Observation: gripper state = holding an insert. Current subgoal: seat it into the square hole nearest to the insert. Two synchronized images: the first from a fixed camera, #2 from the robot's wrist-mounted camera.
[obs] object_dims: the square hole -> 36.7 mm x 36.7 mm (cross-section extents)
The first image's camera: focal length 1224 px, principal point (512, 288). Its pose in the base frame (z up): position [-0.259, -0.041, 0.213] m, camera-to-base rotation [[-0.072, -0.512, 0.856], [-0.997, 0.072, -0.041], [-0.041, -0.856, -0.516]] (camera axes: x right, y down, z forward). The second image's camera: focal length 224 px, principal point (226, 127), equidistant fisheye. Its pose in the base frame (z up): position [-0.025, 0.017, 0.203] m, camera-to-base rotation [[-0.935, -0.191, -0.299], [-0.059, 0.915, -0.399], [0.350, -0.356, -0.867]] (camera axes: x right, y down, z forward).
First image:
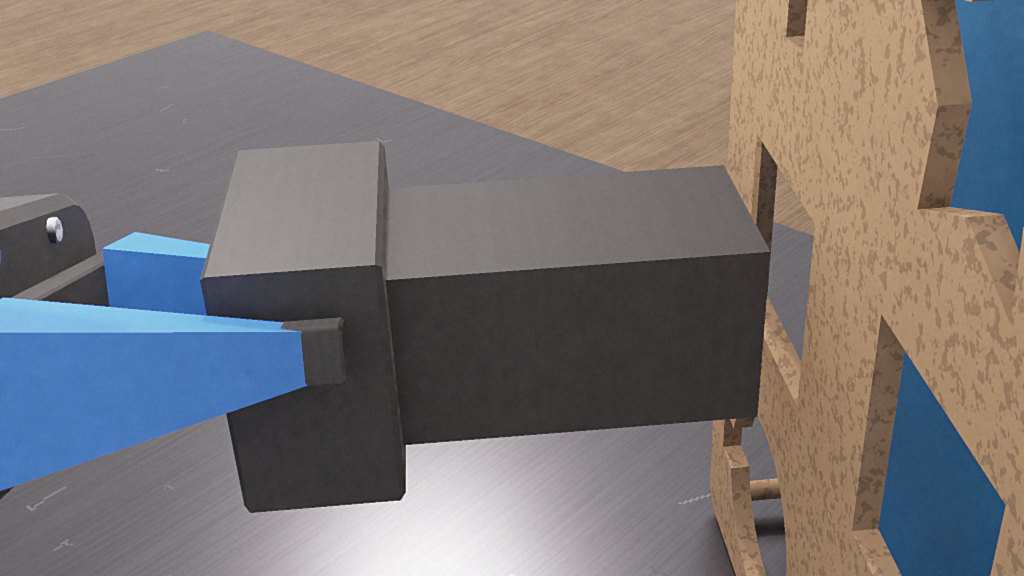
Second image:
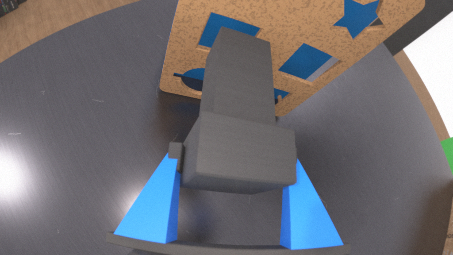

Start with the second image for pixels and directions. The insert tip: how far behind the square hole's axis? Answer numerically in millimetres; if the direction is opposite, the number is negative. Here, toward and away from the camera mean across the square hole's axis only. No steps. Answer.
2
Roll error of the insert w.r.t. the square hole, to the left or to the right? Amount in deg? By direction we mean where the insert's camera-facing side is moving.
0 degrees
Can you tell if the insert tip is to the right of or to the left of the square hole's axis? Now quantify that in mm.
Right, 7 mm
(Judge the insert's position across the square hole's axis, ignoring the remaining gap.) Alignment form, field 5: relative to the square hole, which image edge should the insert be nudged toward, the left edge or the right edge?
Left edge
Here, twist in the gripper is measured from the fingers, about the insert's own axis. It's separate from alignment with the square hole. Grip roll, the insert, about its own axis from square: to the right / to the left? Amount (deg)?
Right, 21 degrees
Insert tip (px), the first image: (740, 287)
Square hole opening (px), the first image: (776, 265)
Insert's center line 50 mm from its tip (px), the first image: (472, 307)
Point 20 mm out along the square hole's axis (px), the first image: (673, 274)
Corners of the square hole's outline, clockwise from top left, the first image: (757, 139), (813, 226), (796, 399), (746, 297)
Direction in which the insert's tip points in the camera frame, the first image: [1.00, -0.07, 0.05]
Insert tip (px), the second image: (236, 50)
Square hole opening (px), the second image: (227, 38)
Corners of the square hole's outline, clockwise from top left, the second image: (211, 13), (262, 29), (241, 60), (196, 48)
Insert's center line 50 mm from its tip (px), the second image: (234, 113)
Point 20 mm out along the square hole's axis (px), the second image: (226, 59)
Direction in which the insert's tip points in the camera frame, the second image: [0.05, -0.92, 0.40]
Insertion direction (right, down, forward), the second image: [0.05, -0.92, 0.39]
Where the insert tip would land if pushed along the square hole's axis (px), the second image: (236, 41)
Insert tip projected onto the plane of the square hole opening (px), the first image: (786, 283)
